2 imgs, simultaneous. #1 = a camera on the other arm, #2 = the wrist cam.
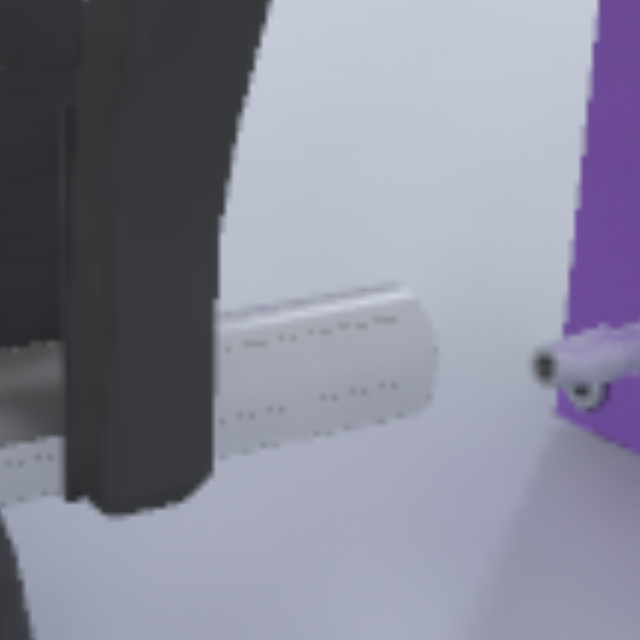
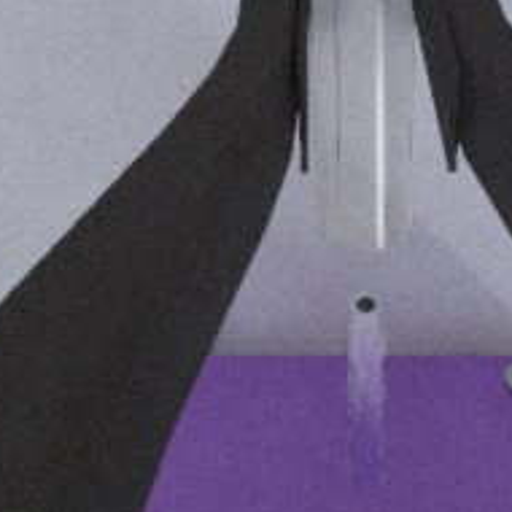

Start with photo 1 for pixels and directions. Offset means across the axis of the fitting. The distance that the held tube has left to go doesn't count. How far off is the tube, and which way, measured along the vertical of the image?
3.6 mm toward the top

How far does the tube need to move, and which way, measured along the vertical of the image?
3.6 mm toward the bottom

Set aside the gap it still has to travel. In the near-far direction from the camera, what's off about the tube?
It's too near the camera.

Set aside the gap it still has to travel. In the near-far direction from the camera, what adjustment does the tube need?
Move it farther from the camera.
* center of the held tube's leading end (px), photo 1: [398, 350]
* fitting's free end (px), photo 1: [545, 367]
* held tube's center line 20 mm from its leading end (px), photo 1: [175, 394]
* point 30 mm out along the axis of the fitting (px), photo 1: [238, 432]
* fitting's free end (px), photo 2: [365, 304]
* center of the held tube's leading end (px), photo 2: [362, 218]
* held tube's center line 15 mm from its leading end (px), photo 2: [361, 95]
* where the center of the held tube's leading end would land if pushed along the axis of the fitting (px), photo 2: [362, 334]
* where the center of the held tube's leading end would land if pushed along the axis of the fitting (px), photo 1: [555, 319]
